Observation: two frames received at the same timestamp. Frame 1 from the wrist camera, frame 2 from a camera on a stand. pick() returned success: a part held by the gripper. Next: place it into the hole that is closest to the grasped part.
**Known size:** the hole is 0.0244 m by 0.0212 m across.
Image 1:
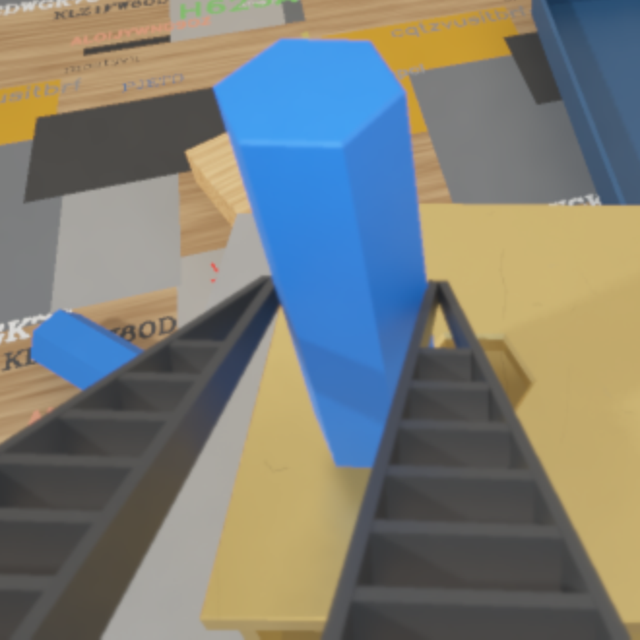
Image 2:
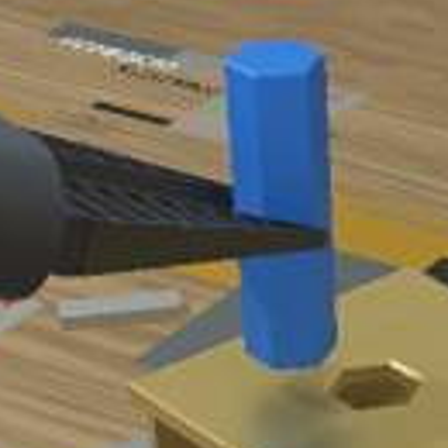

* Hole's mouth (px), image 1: (471, 379)
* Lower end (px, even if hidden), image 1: (378, 416)
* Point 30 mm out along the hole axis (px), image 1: (466, 287)
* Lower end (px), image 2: (291, 349)
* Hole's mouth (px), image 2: (374, 384)
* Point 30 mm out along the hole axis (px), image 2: (370, 279)
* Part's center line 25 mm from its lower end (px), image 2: (286, 260)
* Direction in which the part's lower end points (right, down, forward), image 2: [-0.02, 0.81, 0.59]
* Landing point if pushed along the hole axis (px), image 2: (293, 377)
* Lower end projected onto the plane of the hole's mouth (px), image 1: (383, 438)

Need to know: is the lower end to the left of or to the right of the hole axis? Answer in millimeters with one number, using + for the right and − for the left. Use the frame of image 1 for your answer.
-18.6

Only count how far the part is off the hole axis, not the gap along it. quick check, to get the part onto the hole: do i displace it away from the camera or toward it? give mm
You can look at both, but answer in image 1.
away from the camera, 9.7 mm

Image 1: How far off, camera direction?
9.7 mm too close to the camera.

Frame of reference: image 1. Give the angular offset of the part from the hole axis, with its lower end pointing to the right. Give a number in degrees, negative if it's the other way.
0

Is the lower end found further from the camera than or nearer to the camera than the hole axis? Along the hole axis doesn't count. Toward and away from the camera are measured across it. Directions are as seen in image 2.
Further

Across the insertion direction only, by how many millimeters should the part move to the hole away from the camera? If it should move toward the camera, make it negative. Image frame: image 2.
-4.6 mm
